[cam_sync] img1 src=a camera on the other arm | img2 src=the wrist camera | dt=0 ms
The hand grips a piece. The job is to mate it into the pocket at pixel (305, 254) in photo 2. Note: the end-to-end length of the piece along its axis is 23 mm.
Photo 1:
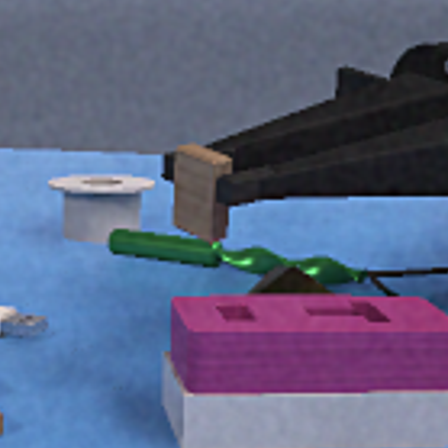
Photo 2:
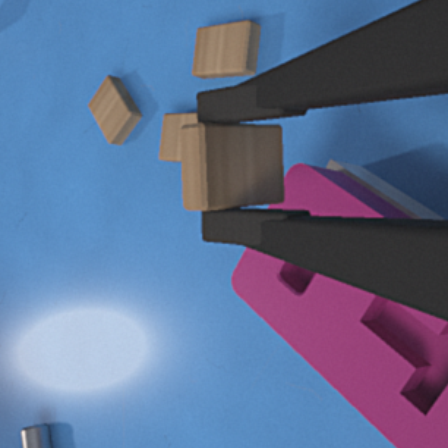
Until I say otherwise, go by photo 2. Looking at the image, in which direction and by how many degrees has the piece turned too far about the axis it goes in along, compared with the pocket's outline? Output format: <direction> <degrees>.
counterclockwise 30
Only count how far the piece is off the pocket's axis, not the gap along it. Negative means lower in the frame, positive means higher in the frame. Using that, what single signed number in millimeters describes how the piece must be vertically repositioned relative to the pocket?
-19 mm
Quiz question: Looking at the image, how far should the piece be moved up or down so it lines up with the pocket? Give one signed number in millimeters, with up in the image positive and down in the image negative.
-19 mm
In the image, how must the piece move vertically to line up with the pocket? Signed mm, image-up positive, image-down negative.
-19 mm
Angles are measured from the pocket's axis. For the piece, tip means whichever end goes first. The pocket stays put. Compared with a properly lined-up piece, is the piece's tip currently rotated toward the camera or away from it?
The tip is rotated 5° toward the camera.
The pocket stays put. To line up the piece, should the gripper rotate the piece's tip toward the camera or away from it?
Rotate the tip 5° away from the camera.
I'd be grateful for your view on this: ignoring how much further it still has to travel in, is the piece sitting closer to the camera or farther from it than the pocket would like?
closer
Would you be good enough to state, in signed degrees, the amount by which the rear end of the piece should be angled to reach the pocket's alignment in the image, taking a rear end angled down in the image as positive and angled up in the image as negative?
-9°
